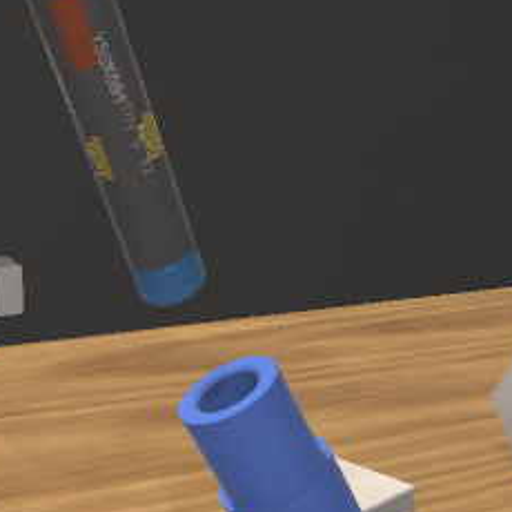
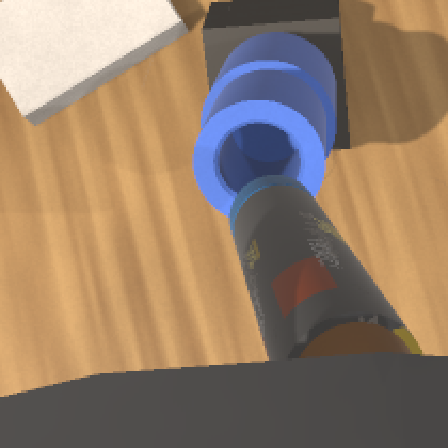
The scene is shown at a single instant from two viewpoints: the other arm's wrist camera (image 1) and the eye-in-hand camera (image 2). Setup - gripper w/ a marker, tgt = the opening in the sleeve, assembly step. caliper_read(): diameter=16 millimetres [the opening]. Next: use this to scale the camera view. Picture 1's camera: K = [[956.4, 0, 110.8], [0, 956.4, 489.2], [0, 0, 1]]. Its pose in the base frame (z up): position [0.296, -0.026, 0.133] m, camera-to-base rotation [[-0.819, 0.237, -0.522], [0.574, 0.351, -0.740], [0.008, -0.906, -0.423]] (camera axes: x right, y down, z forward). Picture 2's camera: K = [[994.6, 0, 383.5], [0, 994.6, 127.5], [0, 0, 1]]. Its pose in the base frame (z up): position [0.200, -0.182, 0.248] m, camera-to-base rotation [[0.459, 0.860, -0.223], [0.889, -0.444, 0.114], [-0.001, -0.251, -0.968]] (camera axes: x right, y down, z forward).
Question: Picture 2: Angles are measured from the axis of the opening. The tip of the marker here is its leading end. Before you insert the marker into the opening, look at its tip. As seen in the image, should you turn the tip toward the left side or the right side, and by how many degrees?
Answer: The right side, 8 degrees
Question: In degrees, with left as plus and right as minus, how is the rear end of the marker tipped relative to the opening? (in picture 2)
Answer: -8°
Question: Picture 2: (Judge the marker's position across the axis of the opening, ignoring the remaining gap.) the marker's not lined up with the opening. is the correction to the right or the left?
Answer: to the left
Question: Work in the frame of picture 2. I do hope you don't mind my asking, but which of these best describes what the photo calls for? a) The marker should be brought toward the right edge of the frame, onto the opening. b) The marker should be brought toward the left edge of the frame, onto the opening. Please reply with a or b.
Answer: b
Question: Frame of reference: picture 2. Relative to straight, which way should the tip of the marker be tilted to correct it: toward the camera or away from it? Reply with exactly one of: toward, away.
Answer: toward
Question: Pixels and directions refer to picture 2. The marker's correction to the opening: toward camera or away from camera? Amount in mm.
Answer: Away from camera, 1.5 mm.
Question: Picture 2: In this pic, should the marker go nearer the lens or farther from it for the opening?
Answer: Farther
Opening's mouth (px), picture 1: (226, 389)
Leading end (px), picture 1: (174, 288)
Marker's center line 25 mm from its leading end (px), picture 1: (137, 184)
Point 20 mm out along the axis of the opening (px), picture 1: (188, 319)
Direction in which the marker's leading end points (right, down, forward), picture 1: [0.34, 0.70, 0.62]
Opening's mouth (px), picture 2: (259, 163)
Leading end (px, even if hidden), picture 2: (273, 216)
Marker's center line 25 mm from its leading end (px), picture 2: (292, 256)
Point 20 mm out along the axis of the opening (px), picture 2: (250, 199)
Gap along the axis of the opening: 29.6 mm
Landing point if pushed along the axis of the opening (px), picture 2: (283, 161)
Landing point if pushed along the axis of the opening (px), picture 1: (233, 395)
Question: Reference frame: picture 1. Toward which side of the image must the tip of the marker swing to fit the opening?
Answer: Right
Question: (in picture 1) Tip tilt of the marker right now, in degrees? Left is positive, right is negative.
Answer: +8°
